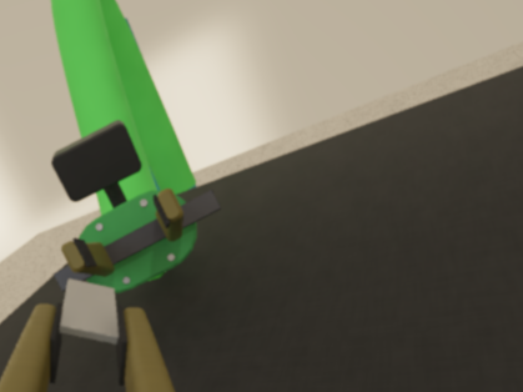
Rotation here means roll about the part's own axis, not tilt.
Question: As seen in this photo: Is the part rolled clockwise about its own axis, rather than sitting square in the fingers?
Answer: yes

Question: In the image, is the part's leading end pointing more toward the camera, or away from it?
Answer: away
